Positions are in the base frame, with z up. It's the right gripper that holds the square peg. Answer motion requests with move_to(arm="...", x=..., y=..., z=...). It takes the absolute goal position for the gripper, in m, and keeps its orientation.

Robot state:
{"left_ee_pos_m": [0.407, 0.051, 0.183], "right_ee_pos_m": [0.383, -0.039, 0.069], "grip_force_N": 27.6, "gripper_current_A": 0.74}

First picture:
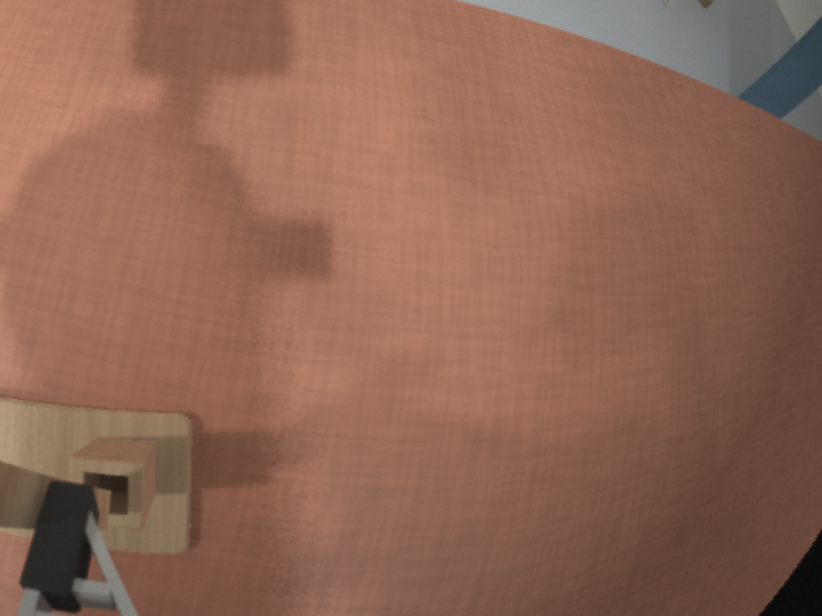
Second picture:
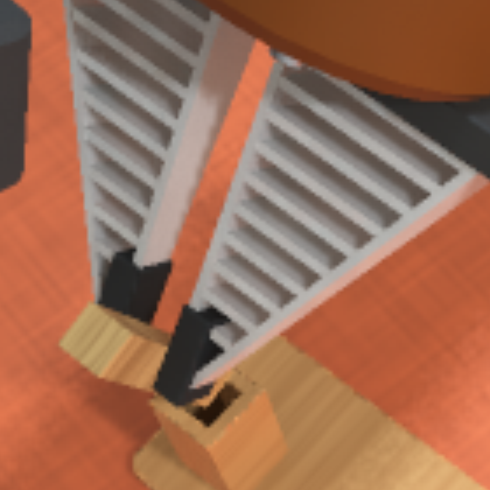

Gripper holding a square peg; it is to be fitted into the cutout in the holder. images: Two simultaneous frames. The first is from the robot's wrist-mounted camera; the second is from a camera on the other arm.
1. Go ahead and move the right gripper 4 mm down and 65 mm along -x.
move_to(arm="right", x=0.318, y=-0.039, z=0.065)
